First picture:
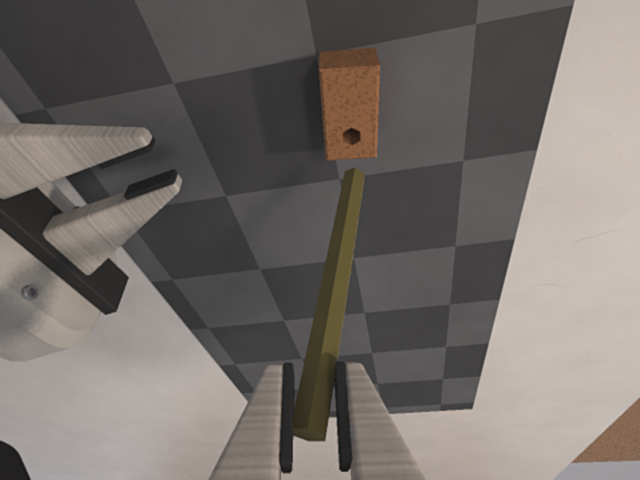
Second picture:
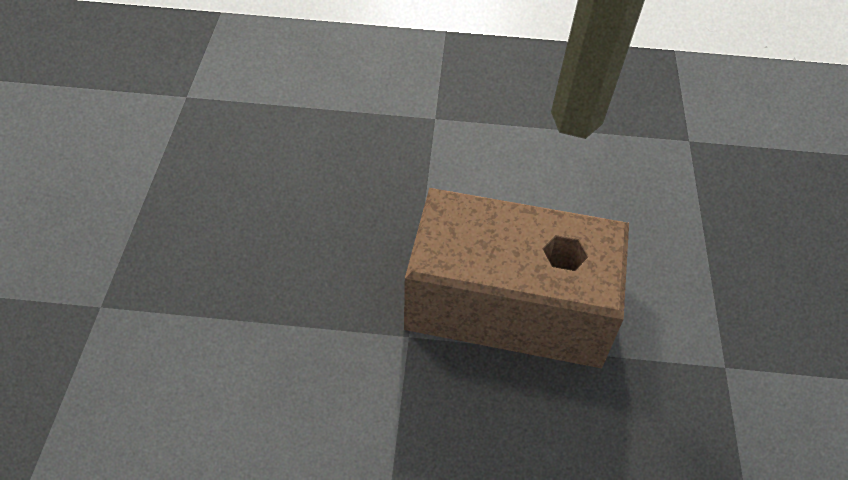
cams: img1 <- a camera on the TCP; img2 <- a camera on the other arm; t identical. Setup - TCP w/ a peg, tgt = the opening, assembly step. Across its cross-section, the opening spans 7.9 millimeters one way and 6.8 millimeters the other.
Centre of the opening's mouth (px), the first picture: [351, 136]
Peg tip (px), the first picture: [354, 176]
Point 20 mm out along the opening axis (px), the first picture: [354, 166]
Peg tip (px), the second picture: [576, 117]
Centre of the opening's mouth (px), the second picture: [565, 253]
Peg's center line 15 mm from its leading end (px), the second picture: [598, 44]
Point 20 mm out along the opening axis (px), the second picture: [588, 175]
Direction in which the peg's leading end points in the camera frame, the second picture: [0.00, 0.47, 0.88]
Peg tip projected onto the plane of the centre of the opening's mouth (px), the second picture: [542, 251]
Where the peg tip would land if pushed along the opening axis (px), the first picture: [349, 127]

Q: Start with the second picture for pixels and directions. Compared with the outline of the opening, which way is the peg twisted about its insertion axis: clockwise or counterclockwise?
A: It's twisted clockwise.

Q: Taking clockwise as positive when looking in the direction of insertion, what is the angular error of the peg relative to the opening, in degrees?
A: 5°

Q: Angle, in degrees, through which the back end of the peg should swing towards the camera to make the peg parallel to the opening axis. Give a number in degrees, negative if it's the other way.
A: -9

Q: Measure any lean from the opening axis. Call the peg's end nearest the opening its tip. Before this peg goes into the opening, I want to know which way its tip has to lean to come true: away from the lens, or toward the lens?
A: Toward the lens
